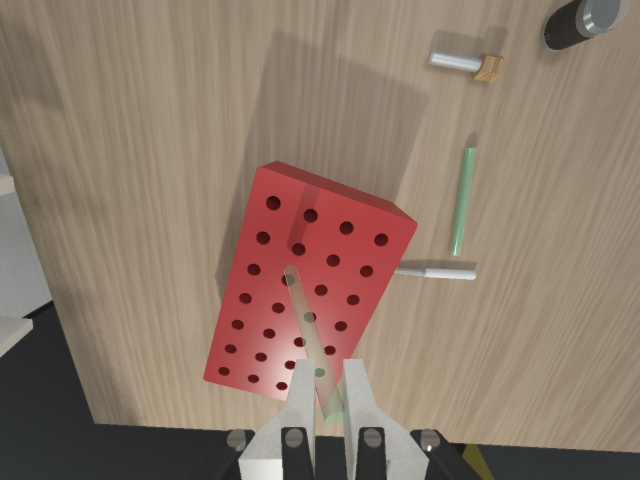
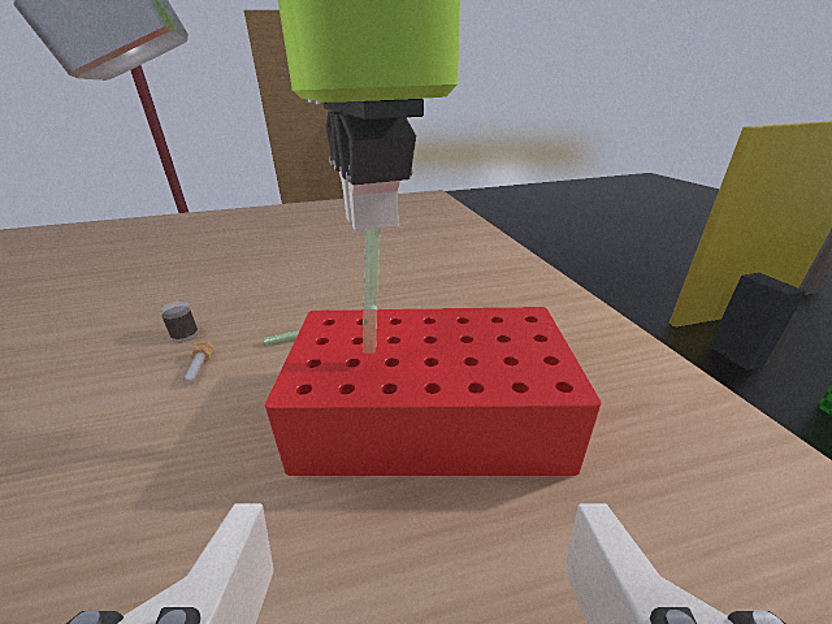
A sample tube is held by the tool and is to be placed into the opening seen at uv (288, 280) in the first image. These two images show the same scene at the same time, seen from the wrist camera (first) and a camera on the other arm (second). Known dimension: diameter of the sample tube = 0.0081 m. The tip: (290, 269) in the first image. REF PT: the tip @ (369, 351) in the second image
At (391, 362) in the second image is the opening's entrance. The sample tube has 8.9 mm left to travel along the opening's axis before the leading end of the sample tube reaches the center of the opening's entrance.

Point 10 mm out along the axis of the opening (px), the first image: (286, 288)
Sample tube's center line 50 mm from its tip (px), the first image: (309, 333)
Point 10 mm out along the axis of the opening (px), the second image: (390, 348)
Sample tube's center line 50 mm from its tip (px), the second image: (371, 266)
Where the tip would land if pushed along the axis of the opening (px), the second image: (370, 363)
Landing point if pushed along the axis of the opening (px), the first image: (291, 263)

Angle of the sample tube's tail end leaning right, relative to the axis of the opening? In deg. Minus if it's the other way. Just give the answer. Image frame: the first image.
18.2

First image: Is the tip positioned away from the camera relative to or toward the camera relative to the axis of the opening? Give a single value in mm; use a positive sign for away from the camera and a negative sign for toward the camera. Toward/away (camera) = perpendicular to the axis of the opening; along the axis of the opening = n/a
-12.9

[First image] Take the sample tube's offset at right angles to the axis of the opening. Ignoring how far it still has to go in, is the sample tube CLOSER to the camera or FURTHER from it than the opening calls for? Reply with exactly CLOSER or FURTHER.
CLOSER

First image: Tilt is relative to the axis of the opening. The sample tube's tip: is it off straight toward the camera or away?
Toward, by 6.3°.

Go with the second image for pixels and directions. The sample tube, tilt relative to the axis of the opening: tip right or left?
Left
